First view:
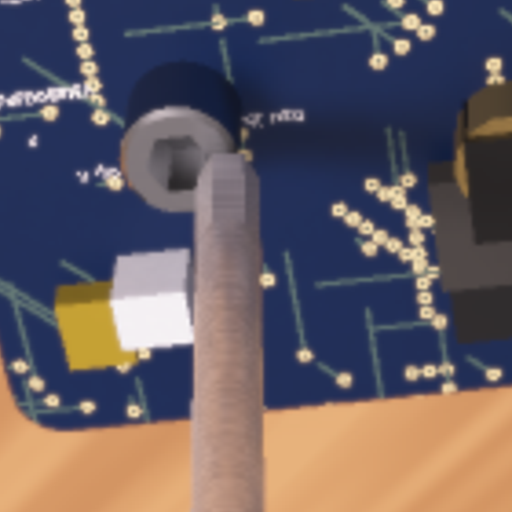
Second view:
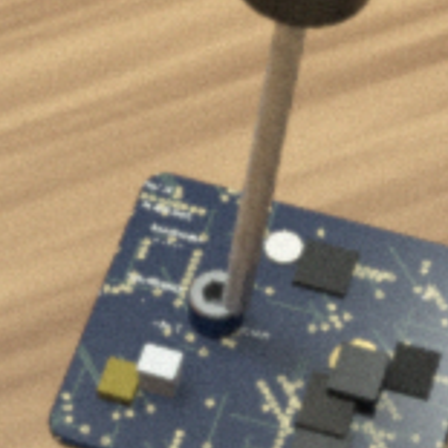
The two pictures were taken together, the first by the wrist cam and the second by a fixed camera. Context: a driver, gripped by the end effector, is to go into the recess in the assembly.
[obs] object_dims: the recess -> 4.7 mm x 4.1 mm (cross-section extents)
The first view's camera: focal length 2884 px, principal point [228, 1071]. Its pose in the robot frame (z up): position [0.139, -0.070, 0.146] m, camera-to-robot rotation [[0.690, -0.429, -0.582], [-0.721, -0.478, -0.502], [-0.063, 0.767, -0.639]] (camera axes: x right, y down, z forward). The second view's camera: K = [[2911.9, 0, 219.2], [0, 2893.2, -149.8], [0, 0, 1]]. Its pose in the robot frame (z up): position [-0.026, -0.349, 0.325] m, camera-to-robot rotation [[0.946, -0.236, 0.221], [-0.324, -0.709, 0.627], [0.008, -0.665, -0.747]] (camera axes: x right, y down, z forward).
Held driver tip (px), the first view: [228, 177]
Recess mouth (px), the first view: [178, 164]
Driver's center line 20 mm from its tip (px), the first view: [228, 327]
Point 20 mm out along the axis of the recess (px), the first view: [155, 344]
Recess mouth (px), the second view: [216, 292]
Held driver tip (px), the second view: [235, 304]
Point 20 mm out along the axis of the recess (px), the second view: [217, 212]
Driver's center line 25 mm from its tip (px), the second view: [258, 192]
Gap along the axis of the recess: 0 mm
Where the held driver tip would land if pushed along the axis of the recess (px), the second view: [235, 305]
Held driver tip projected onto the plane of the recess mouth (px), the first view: [228, 174]
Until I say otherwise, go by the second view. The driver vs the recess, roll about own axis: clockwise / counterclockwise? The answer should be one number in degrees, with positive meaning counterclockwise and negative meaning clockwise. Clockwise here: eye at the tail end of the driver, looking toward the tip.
-10
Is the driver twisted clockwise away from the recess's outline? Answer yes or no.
Yes
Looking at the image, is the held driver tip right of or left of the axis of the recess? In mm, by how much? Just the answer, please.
3 mm right
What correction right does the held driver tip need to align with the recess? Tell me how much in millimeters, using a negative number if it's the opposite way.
-3
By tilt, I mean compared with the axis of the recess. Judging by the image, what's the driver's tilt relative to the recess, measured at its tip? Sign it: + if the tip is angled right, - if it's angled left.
-6°
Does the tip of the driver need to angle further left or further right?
Further right
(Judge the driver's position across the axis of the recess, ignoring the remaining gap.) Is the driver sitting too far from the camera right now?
No
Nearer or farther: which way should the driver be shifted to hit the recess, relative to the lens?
Farther
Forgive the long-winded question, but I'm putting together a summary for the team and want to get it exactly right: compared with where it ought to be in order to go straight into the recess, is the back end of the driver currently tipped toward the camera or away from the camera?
Away
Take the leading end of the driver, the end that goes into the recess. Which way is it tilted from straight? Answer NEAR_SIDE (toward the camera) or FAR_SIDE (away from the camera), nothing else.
NEAR_SIDE
